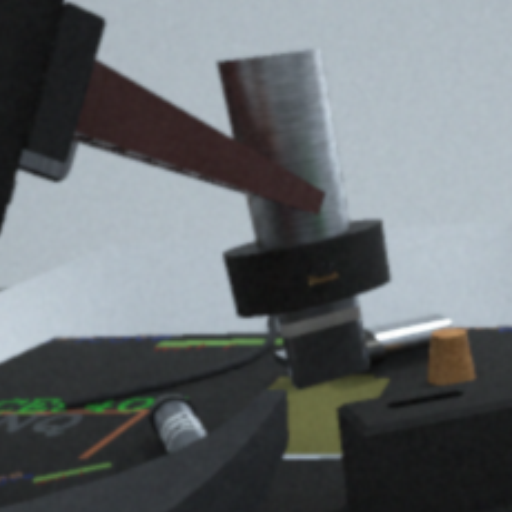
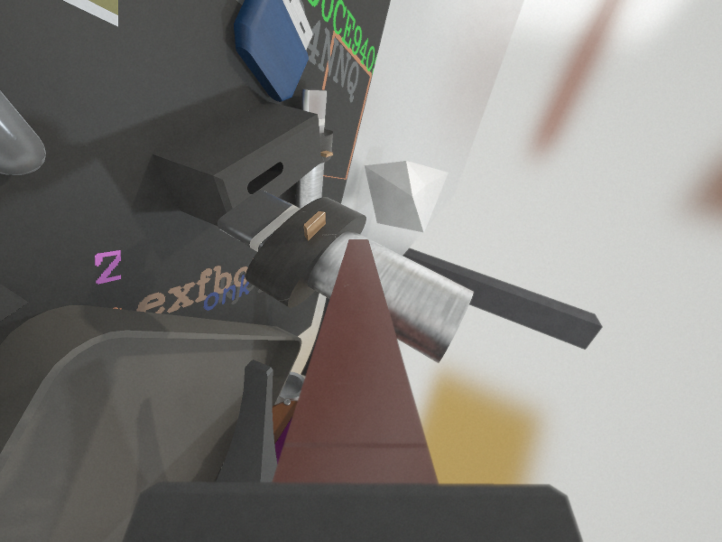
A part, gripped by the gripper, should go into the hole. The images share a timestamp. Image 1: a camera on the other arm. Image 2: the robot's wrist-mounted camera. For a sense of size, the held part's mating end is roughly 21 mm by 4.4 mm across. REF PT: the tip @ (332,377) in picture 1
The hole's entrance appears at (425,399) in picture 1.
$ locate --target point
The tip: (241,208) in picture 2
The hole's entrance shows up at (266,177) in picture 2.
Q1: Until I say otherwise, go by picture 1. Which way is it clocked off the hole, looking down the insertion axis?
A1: Counterclockwise

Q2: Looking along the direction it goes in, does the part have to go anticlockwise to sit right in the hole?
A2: No

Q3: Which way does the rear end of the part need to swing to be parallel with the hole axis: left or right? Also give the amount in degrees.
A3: Right, 4°

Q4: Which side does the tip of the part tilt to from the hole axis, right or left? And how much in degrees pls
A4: Right, 4°
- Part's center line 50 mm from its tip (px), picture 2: (371,278)

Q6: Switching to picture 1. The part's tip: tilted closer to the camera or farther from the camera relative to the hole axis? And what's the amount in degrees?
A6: Farther, 5°
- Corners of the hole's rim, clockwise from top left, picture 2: (246,184), (281,159), (283,171), (249,196)
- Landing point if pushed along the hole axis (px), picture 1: (336,411)

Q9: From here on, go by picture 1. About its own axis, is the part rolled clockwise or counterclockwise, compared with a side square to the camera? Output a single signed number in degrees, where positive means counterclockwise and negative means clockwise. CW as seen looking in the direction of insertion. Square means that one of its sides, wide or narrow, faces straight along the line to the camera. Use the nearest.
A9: 17

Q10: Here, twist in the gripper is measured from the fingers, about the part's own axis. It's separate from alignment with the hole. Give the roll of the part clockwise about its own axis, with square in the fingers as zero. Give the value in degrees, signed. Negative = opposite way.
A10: 0
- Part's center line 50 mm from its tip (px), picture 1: (293,177)
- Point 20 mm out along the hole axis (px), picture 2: (309,191)

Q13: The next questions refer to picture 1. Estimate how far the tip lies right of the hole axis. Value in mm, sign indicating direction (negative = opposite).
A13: -23.6

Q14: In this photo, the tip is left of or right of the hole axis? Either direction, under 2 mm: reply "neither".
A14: Left
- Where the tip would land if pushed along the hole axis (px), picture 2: (219,200)
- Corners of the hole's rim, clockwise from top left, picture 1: (383,403), (458,390), (466,395), (390,409)
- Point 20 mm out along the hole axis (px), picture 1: (419,326)

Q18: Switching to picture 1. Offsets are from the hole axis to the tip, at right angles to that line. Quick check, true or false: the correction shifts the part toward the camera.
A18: False

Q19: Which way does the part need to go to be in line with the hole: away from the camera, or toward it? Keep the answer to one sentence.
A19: It needs to go away from the camera.

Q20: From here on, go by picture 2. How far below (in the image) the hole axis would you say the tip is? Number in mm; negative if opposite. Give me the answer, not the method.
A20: 13.3

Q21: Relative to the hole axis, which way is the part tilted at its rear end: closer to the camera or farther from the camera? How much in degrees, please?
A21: Closer, 1°
